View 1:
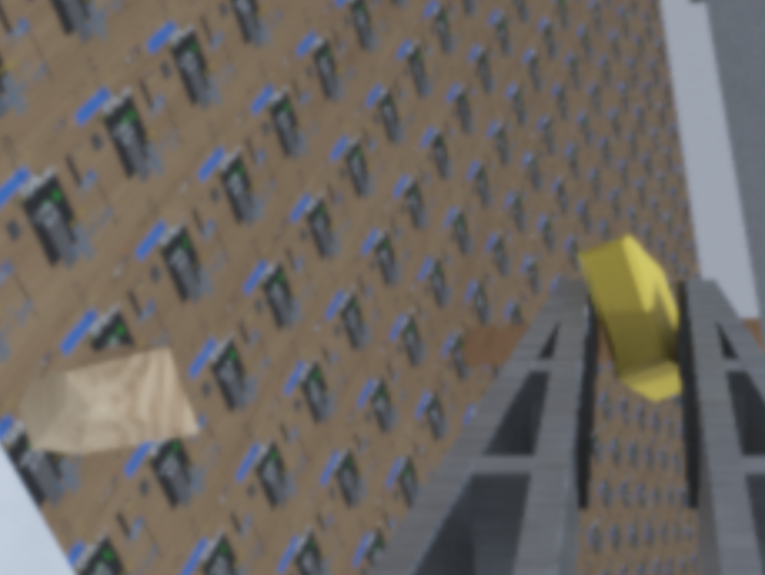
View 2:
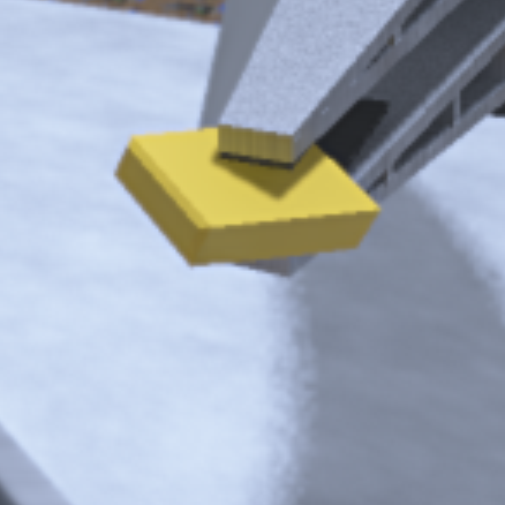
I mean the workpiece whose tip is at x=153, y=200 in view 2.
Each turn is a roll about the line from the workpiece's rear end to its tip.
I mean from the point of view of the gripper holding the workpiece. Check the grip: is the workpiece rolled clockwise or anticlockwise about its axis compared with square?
anticlockwise

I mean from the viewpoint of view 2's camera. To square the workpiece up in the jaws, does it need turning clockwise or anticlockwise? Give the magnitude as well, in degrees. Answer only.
anticlockwise, 18°

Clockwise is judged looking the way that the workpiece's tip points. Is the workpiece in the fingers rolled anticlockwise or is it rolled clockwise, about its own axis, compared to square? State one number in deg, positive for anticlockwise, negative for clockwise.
18
